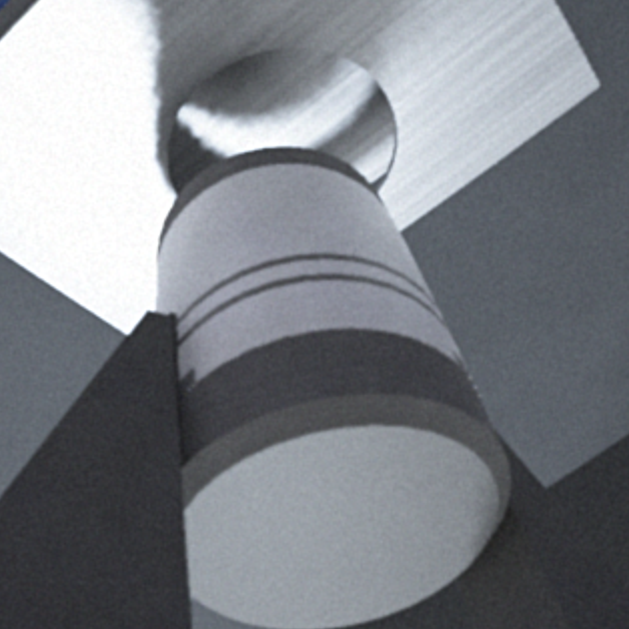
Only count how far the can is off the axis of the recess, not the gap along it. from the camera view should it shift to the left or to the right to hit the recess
to the right
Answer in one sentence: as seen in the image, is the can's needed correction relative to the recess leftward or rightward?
Its needed correction is rightward.
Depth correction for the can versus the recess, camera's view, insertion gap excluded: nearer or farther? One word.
nearer
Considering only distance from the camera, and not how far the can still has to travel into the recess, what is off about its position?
It is too far from the camera
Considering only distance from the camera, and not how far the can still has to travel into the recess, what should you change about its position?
Move it closer to the camera
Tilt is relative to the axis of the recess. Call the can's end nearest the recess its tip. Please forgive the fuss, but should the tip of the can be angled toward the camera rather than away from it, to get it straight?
Yes
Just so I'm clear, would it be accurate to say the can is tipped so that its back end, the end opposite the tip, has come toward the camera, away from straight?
Yes
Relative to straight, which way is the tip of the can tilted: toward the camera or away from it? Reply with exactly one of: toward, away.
away
